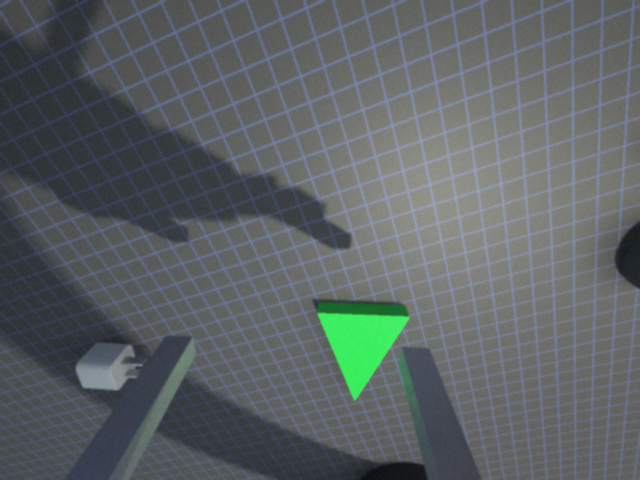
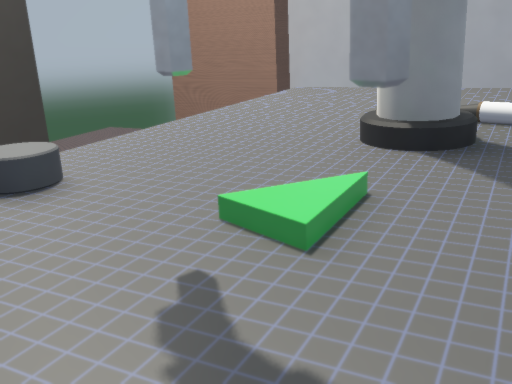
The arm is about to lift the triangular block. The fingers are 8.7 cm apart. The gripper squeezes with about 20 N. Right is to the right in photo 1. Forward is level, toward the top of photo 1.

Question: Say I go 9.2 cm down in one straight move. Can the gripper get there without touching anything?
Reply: No.
